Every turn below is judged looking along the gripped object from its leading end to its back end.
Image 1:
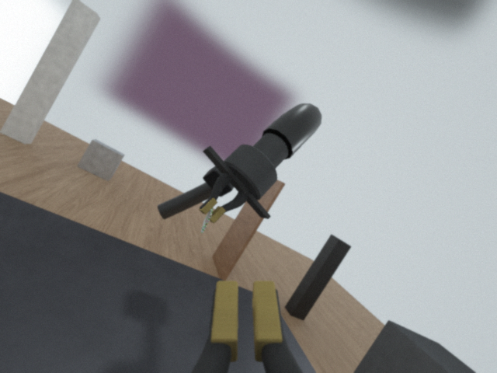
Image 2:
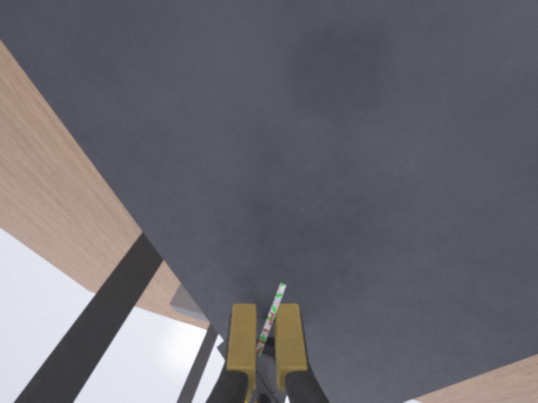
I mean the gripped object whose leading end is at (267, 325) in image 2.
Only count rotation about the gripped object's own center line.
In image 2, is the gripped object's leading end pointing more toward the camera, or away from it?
away
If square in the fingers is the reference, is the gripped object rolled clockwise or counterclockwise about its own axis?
counterclockwise
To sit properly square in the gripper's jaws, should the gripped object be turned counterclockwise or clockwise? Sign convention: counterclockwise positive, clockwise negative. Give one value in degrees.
-23
